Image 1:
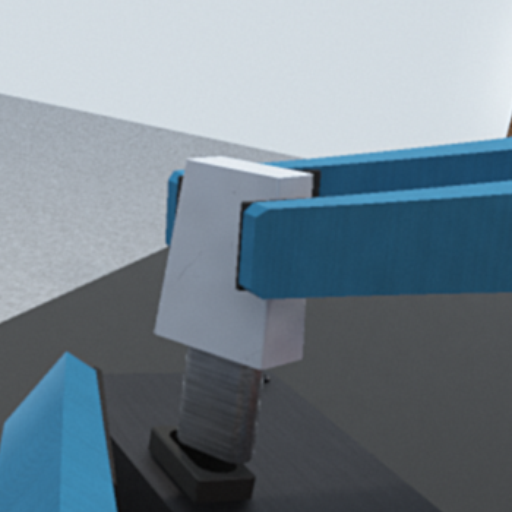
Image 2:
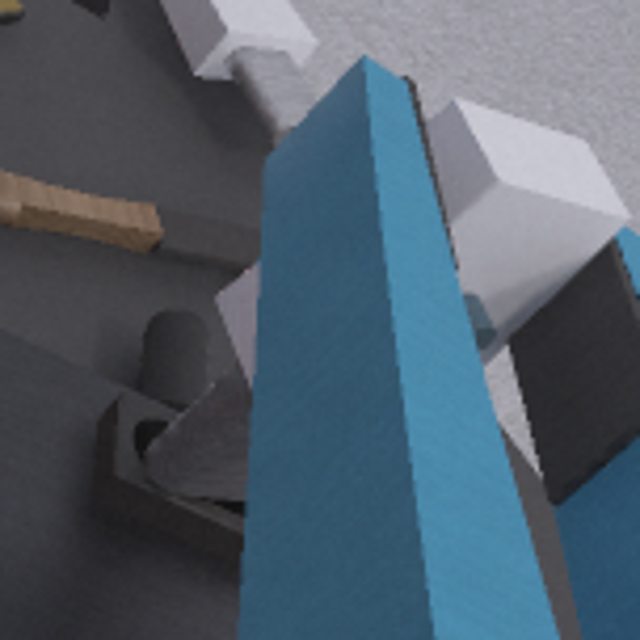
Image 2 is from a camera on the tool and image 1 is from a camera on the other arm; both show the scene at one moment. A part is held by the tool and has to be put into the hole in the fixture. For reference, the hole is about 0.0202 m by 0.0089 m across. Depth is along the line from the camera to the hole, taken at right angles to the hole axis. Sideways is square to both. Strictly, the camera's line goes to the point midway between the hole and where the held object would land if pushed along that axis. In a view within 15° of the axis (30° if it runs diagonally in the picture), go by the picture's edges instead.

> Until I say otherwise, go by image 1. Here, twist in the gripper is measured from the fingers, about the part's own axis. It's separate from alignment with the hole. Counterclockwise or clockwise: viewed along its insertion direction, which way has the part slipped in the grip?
It has slipped counterclockwise in the grip.
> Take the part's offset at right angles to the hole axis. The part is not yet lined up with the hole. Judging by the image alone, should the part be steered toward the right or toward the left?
Toward the left
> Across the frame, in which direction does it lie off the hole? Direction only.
right
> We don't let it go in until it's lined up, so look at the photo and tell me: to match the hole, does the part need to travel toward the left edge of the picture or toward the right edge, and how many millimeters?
Toward the left edge, 2.3 mm
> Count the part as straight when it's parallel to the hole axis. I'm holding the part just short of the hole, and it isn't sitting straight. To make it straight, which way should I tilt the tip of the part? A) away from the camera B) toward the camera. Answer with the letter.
A
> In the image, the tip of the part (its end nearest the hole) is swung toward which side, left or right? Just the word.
right
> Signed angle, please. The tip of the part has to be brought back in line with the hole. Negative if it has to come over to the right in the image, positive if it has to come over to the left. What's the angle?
3°
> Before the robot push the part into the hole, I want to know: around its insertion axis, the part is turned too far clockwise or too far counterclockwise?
Too far counterclockwise
